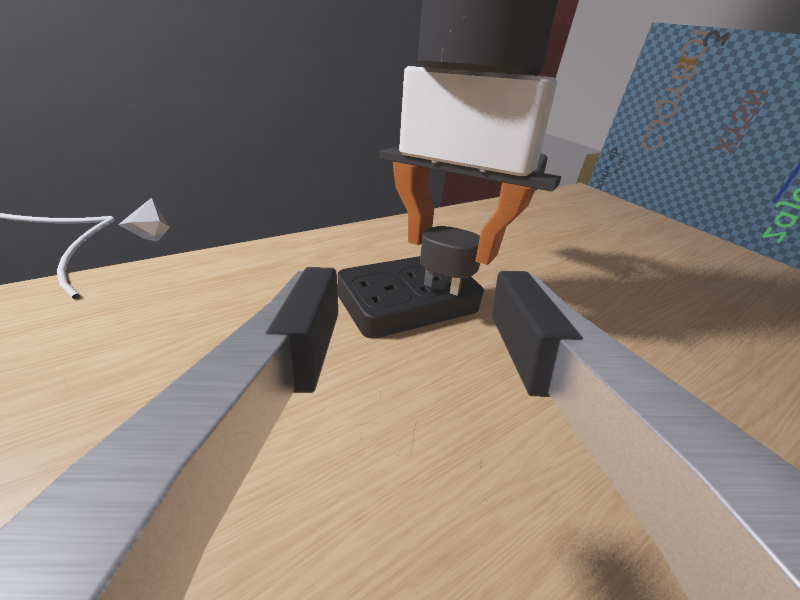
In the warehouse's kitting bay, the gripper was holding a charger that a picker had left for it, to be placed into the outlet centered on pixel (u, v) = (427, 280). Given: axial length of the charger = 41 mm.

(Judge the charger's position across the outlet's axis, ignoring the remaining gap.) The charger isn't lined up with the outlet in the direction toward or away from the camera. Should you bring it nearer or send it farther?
Farther

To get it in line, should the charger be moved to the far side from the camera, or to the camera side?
To the far side from the camera, 12 mm.

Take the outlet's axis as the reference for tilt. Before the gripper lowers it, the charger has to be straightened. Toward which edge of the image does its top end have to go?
Right

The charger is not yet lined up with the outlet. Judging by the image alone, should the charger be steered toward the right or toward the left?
Toward the left

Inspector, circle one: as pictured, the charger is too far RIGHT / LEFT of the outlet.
Right

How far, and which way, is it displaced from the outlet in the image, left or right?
15 mm right

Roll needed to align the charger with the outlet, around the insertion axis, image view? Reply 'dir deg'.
cw 32.5

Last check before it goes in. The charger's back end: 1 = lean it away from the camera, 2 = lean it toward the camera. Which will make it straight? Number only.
2
